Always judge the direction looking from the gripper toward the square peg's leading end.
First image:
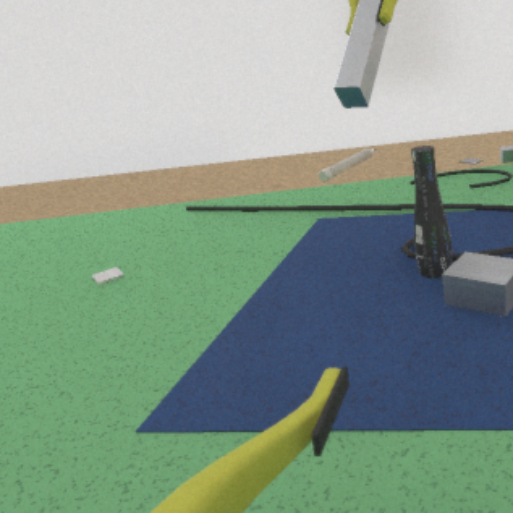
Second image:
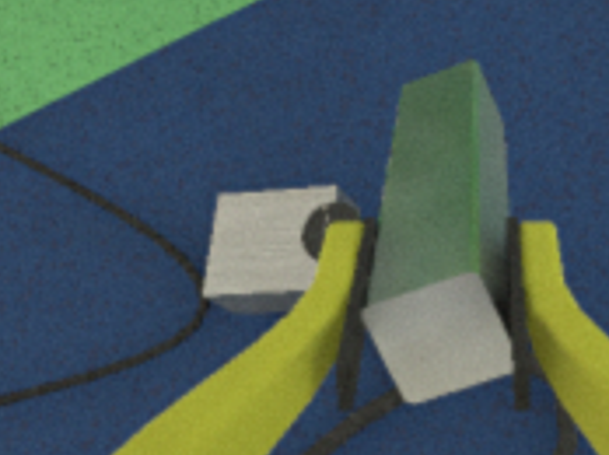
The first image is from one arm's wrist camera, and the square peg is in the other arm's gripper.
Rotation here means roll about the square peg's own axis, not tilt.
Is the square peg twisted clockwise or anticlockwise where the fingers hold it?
anticlockwise
